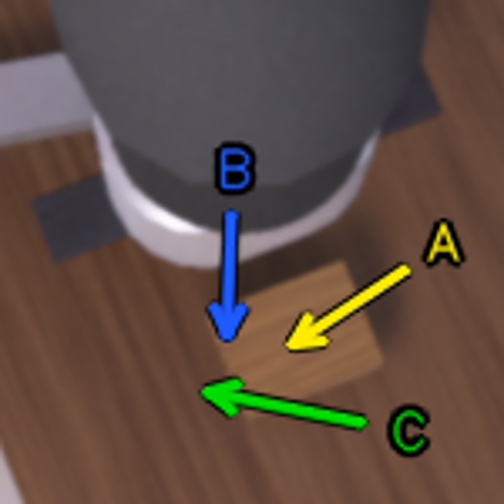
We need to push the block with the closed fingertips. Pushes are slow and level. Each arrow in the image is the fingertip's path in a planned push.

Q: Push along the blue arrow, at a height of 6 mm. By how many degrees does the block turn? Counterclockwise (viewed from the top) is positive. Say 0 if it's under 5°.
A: 35
